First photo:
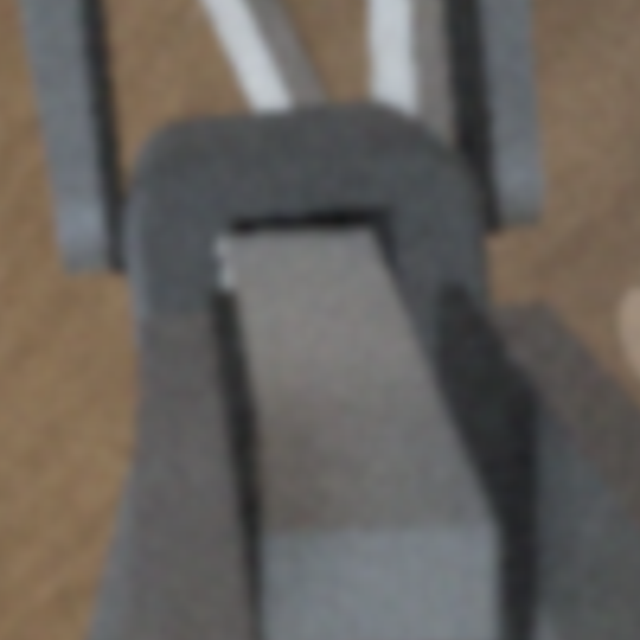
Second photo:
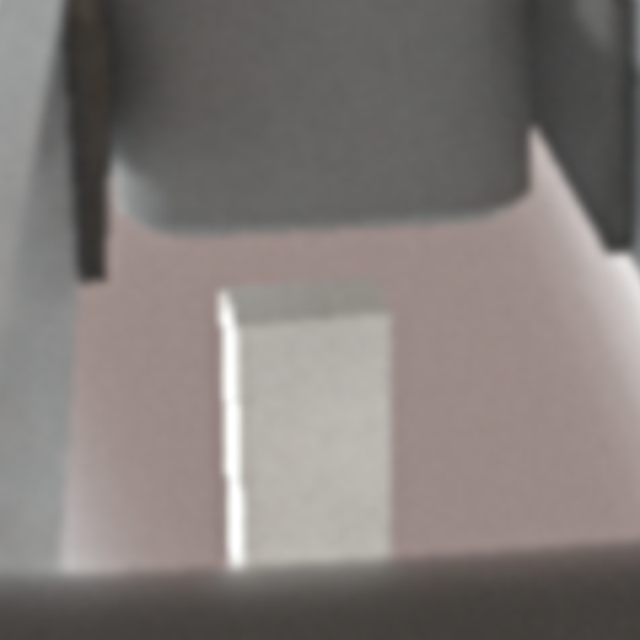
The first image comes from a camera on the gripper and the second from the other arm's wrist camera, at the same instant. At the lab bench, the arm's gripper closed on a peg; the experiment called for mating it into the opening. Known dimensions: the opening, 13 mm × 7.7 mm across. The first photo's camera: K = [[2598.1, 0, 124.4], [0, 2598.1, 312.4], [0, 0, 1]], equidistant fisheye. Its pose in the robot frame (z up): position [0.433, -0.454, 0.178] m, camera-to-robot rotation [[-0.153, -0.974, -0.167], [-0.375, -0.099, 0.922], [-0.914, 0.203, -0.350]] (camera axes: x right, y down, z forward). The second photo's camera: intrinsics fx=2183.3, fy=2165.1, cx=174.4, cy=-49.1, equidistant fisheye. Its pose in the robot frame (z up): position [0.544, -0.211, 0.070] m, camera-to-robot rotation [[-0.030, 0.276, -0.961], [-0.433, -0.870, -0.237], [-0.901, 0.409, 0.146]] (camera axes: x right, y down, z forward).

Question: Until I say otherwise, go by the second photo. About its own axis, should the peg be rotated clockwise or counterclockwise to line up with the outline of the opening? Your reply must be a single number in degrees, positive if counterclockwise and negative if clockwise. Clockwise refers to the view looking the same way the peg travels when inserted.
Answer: 4
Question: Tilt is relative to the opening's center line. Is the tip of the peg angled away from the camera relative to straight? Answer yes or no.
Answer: no
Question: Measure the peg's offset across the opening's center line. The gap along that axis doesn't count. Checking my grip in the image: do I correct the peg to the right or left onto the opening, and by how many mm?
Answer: Right, 2.0 mm
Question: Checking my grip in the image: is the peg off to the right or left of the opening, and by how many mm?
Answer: Left, 2.0 mm
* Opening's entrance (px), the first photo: (317, 259)
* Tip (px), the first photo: (296, 272)
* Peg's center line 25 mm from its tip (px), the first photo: (316, 347)
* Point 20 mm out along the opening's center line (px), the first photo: (332, 294)
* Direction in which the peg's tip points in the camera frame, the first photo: [0.01, -0.22, 0.98]
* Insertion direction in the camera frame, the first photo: [0.02, -0.15, 0.99]
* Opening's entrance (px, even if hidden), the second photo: (331, 188)
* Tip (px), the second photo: (305, 300)
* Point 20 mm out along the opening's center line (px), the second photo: (336, 435)
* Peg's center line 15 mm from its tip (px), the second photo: (308, 473)
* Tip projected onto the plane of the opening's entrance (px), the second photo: (302, 191)
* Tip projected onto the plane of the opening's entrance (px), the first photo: (291, 258)
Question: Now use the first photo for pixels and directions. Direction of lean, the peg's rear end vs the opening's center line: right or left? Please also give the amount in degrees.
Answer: 0°
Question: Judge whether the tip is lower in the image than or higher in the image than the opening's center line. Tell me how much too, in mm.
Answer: Higher, 0.1 mm
